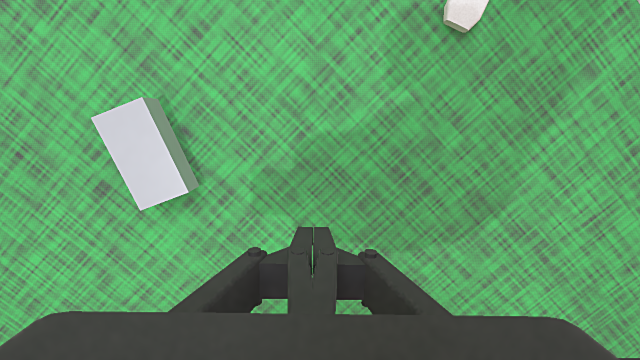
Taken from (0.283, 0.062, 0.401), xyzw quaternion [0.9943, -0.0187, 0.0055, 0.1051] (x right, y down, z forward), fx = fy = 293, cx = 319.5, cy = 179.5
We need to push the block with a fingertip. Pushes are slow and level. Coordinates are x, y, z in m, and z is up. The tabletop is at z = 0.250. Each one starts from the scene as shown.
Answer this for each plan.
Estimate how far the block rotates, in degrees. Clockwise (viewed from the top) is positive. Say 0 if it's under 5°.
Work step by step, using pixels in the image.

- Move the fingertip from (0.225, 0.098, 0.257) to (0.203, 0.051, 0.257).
Center of mass: (149, 154)
Path: (184, 40) to (151, 147)
The line of the push goes through the center of mass.
The fingertip meets that side 46° from head-on, so it slides along it, and the force ends up right of the center of mass.
That turns it counterclockwise.
Answer: -29

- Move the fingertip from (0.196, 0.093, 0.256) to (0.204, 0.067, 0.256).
Center of mass: (149, 154)
Path: (122, 55) to (150, 112)
Looking along the push, its line passes 0.009 m left of the center of mass.
Pushing on the left turns it clockwise.
Answer: 15

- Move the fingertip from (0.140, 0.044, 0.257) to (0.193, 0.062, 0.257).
Center of mass: (149, 154)
Path: (25, 165) to (127, 125)
Looking along the push, its line passes 0.016 m left of the center of mass.
Pushing on the left turns it clockwise.
Answer: 33

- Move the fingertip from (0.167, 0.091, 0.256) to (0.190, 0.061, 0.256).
Center of mass: (149, 154)
Path: (59, 62) to (122, 127)
The line of the push goes through the center of mass.
That leaves almost no lever to turn it.
Answer: 0
